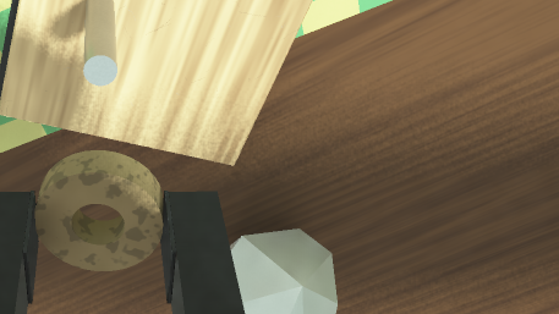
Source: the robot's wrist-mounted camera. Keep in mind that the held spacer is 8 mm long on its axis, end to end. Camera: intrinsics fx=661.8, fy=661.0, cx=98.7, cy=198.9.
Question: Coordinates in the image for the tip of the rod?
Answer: (100, 70)
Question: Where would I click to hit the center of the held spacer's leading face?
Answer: (101, 200)
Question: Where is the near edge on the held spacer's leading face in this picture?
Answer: (101, 149)
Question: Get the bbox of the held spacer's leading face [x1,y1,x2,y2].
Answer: [40, 149, 163, 246]
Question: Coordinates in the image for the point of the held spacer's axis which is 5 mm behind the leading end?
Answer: (99, 214)
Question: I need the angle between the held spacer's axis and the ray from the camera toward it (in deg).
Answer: 39
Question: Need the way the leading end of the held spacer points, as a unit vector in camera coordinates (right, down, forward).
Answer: [0.09, -0.62, 0.78]
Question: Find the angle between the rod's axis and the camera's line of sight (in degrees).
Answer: 28
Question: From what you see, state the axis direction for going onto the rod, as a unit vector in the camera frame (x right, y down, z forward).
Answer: [0.00, -0.63, 0.78]
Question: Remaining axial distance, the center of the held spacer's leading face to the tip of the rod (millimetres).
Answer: 56 mm
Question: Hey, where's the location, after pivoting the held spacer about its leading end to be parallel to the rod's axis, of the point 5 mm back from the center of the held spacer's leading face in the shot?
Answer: (101, 214)
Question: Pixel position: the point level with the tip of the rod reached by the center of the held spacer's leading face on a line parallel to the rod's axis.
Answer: (100, 81)
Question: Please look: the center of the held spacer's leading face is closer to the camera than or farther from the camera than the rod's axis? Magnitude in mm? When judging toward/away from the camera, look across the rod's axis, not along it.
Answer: 3 mm farther
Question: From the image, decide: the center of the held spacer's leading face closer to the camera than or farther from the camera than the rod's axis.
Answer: farther
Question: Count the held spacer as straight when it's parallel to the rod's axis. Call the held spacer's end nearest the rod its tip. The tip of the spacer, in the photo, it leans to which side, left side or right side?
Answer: right
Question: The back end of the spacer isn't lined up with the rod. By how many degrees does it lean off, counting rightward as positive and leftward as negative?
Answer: -5°
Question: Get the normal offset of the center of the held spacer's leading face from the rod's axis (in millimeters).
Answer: 3
